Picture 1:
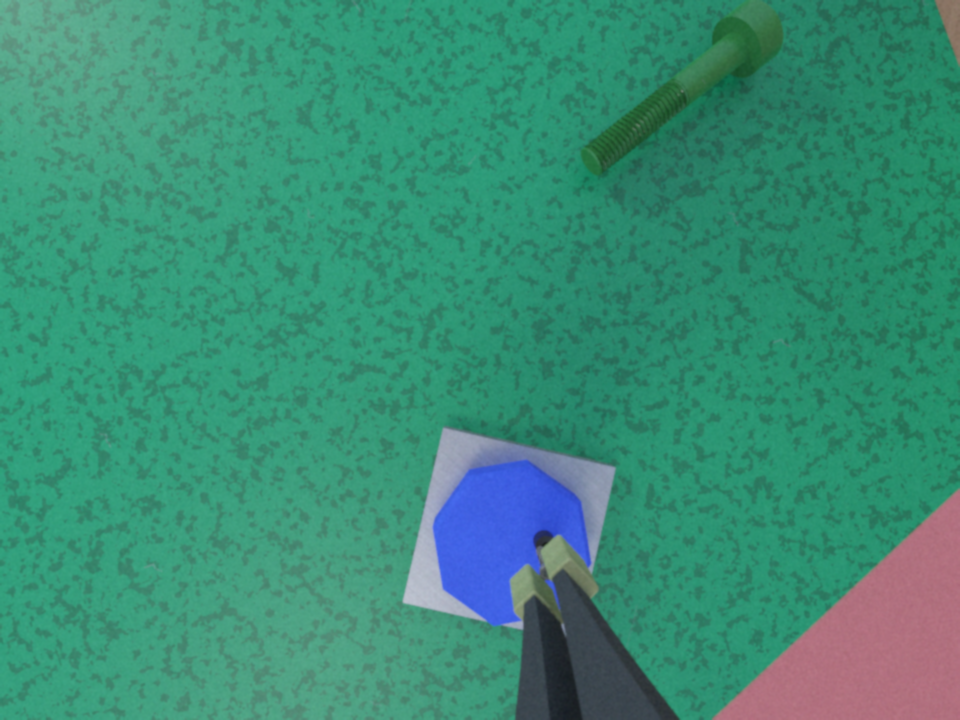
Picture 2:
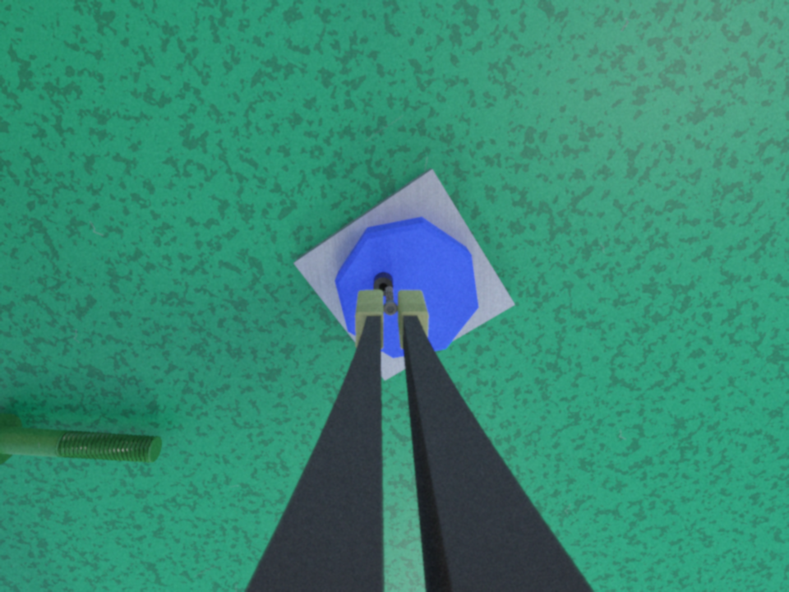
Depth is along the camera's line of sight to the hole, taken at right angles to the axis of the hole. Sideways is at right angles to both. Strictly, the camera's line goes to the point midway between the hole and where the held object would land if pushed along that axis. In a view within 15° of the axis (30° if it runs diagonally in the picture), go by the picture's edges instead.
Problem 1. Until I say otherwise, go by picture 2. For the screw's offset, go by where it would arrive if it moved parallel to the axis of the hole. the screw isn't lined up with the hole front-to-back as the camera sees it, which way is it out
back, away from the camera

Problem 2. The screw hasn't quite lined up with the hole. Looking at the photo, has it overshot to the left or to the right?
It has overshot to the right.
